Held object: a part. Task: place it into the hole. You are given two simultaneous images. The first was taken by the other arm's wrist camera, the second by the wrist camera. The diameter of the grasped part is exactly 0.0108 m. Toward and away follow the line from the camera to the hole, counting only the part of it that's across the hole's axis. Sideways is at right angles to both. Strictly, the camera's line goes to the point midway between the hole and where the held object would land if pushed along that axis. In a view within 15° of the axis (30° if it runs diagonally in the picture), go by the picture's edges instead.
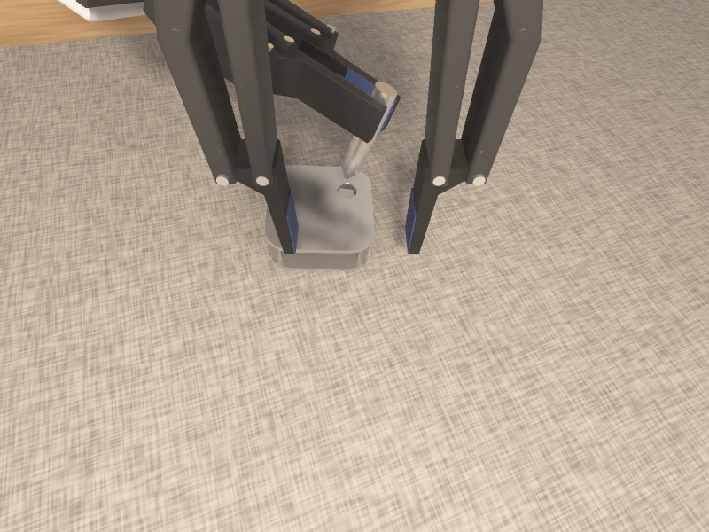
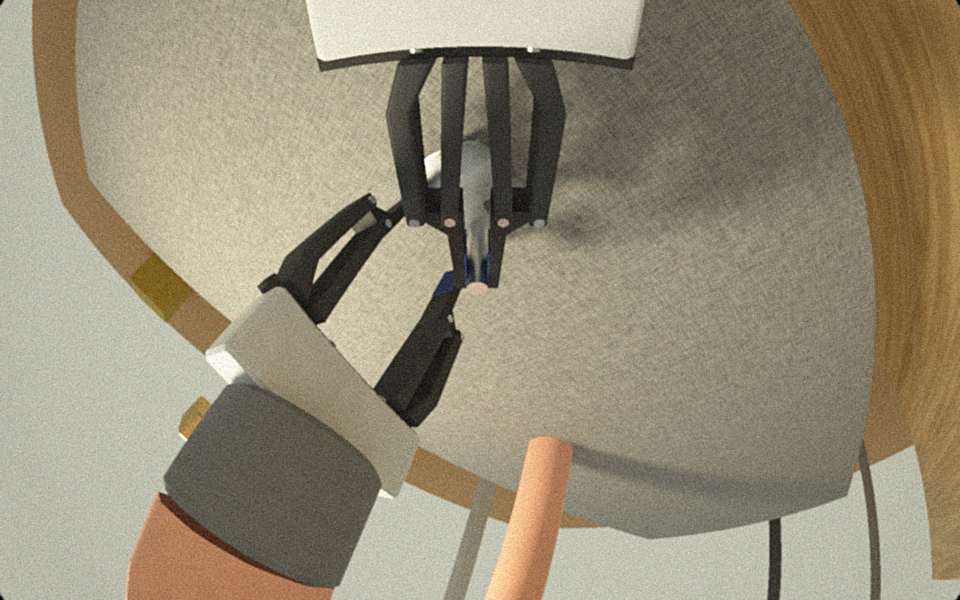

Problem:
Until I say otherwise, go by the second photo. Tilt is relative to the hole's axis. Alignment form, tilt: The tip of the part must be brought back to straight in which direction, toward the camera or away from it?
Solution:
The tip must be brought back 5° away from the camera.
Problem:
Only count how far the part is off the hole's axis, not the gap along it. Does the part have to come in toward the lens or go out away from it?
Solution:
in
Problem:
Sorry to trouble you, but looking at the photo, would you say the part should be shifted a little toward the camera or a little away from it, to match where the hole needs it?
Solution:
toward
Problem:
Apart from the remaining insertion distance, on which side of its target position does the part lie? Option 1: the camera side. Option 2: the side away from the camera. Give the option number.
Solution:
2
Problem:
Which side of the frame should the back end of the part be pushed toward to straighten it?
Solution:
Left
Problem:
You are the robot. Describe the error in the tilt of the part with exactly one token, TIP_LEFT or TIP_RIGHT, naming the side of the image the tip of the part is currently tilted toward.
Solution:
TIP_LEFT
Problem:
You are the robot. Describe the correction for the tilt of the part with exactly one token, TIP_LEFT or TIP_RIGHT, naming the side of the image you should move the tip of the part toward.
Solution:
TIP_RIGHT
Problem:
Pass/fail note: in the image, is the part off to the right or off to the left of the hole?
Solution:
Off to the left
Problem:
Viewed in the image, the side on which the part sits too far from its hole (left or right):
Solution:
Left
